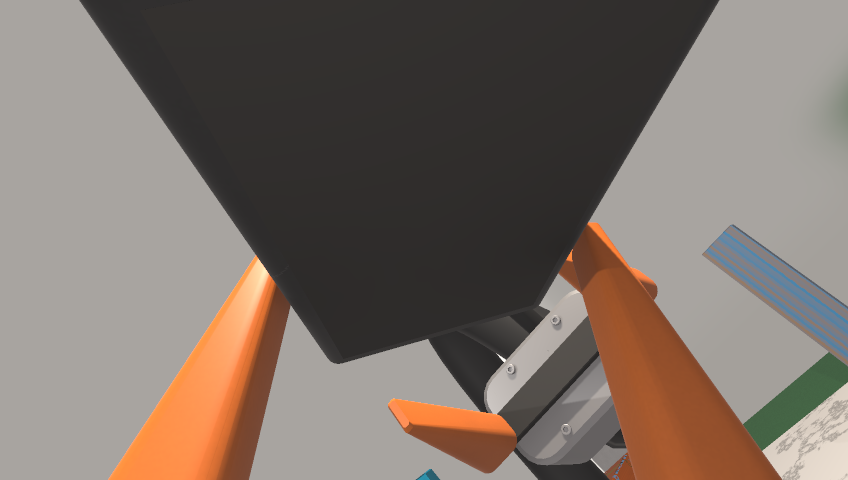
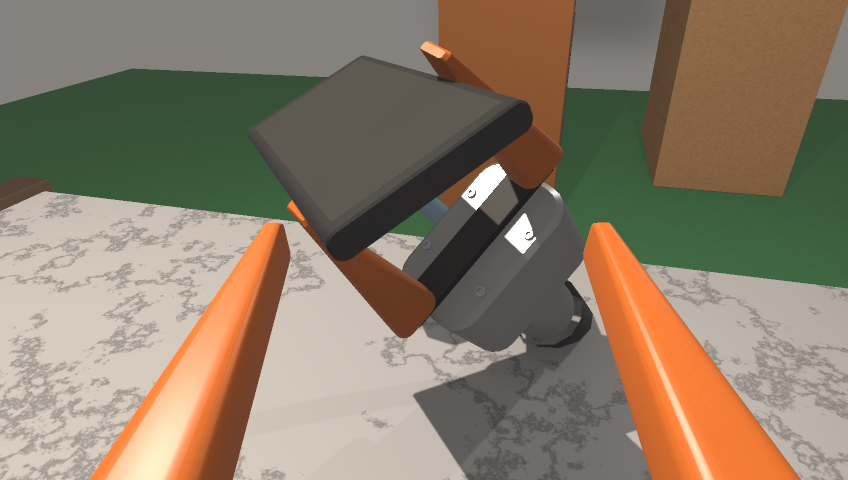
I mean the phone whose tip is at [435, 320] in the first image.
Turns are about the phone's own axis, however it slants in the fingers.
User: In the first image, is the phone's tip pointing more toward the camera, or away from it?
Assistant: away

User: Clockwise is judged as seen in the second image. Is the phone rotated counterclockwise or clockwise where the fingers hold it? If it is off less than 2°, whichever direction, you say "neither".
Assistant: clockwise
